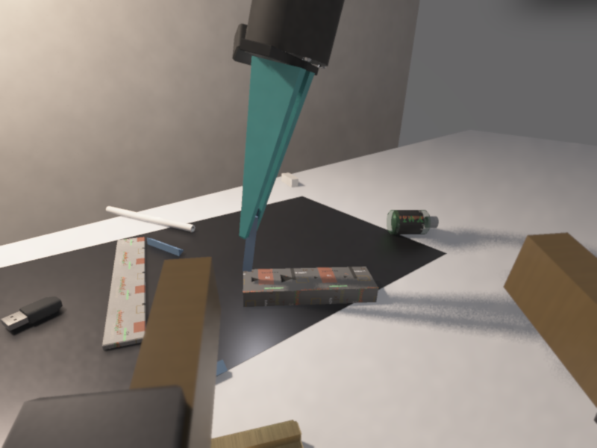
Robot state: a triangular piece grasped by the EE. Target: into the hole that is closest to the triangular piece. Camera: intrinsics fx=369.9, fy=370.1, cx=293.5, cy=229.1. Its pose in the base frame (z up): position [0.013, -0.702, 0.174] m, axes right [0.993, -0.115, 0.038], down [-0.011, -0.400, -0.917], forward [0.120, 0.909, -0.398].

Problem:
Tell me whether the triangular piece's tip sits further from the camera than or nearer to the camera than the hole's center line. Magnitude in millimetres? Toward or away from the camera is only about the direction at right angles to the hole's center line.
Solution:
Nearer, 2.5 mm

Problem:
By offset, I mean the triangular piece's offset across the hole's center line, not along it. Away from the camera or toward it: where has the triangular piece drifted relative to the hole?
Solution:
Toward it

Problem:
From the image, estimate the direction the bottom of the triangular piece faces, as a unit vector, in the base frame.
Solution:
[-0.12, -0.06, -0.99]

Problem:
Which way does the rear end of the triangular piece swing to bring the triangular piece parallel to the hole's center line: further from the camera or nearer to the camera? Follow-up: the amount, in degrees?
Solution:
Nearer, 3.3°

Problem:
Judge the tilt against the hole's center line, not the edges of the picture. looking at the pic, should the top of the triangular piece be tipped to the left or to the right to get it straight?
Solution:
left

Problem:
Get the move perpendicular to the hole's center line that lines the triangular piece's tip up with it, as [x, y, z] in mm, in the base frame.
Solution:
[6.1, 2.4, 0.0]

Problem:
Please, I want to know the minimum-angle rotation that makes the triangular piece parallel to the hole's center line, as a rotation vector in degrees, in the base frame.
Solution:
[3, -7, 0]

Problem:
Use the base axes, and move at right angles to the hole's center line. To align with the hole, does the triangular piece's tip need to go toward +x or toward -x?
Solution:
+x

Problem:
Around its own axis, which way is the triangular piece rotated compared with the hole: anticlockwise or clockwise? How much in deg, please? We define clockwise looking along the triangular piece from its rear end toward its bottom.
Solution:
Can't tell exactly from this view: probably between 38.0° clockwise and 11.0° anticlockwise. A closer look or another angle would help.

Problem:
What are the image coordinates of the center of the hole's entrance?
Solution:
(254, 279)

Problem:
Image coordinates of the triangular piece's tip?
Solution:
(246, 270)

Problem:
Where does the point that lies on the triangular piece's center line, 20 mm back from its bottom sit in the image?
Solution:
(249, 247)

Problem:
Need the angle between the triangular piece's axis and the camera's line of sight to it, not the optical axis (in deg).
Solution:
63.6°

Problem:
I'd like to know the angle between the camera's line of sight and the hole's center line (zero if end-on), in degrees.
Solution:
58.8°

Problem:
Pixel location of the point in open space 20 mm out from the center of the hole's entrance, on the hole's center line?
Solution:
(254, 257)

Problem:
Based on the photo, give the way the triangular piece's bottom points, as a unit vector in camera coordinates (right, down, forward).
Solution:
[-0.15, 0.93, 0.33]

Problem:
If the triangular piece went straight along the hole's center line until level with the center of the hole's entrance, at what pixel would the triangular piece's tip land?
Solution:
(247, 280)

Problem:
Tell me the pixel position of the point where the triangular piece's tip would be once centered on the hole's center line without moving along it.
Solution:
(254, 268)

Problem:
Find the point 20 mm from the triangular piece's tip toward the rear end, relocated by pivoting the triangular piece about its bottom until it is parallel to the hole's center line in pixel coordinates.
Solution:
(246, 248)

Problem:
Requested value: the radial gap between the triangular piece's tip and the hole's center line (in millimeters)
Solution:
6.5 mm

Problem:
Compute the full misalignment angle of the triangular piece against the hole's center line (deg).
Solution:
7.4°
